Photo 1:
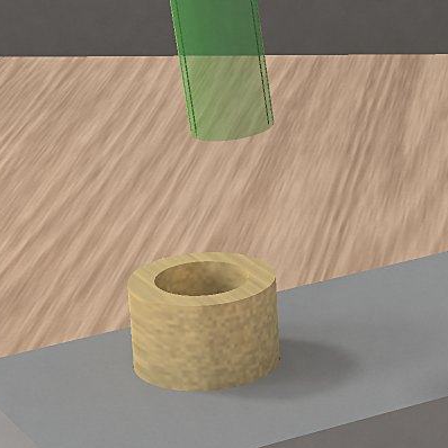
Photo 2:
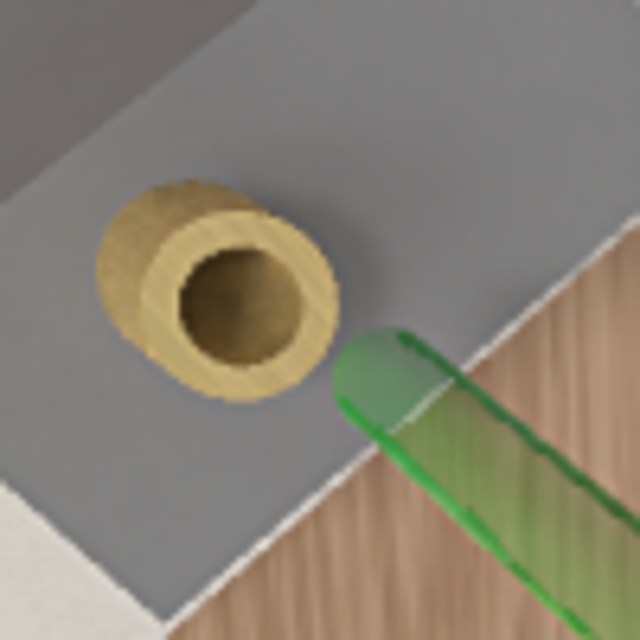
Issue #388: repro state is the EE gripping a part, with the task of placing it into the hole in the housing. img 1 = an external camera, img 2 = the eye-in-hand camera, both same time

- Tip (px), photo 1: x=232, y=128
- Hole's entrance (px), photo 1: x=201, y=278
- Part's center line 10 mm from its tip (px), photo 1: x=220, y=49
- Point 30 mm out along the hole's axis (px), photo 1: x=187, y=49
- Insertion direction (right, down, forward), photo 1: [0.04, 0.93, 0.36]
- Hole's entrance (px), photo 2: x=242, y=307
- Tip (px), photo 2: x=388, y=381
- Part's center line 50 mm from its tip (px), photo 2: x=613, y=579
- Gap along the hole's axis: 20.4 mm
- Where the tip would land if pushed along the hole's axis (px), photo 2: x=298, y=317
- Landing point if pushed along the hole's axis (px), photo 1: x=241, y=282

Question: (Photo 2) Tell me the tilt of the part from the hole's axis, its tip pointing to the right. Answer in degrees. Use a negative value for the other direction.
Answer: 5

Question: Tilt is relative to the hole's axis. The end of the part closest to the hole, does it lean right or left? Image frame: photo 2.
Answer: It leans right.

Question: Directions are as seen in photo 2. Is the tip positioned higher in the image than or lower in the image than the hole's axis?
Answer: Lower

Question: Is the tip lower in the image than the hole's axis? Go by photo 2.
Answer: Yes

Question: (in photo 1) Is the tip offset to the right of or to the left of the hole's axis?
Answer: Right

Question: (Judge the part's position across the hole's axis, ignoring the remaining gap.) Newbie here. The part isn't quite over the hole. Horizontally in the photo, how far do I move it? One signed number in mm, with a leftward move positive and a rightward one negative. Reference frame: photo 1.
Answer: +4.9 mm

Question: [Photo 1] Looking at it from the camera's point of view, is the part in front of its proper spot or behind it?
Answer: front

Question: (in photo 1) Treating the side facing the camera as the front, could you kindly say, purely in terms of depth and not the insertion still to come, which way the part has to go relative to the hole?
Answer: Toward the back
